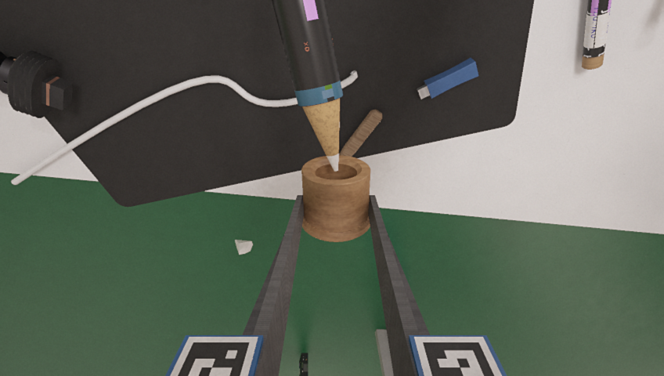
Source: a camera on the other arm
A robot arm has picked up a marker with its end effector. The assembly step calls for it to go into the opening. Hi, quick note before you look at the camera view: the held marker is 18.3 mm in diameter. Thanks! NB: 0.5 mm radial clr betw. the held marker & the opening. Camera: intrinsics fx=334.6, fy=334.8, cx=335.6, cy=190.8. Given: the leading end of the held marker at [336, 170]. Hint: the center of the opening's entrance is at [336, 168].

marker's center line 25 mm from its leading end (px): [323, 113]
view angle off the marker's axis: 69 degrees
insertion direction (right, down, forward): [0.00, 0.88, 0.48]
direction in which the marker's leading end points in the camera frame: [0.20, 0.89, 0.41]
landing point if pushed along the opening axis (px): [336, 173]
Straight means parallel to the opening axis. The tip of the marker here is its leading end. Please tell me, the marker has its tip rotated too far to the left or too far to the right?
Too far to the right.
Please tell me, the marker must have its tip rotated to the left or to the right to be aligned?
To the left.
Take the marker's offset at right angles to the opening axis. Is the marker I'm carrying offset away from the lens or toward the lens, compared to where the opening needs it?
It's offset toward the lens.
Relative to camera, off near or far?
Near
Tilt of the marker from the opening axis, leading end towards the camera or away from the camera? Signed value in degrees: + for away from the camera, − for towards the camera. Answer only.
-4
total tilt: 12 degrees
